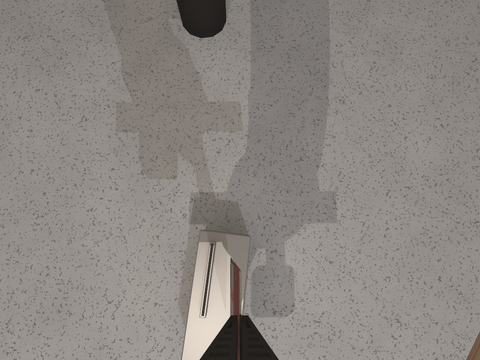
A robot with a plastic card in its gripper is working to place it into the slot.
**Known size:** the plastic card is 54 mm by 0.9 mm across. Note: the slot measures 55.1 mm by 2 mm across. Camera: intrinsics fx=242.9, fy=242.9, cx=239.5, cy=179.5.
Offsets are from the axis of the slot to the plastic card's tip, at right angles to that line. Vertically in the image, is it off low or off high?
Low
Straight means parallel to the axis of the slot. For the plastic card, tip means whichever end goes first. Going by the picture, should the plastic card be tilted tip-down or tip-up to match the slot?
tip-up
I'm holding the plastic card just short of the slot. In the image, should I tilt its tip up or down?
Up
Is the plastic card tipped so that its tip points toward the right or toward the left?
Its tip points toward the left.
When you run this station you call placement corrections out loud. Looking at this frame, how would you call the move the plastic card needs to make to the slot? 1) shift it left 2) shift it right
1
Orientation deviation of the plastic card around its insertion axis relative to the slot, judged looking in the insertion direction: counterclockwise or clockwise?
counterclockwise
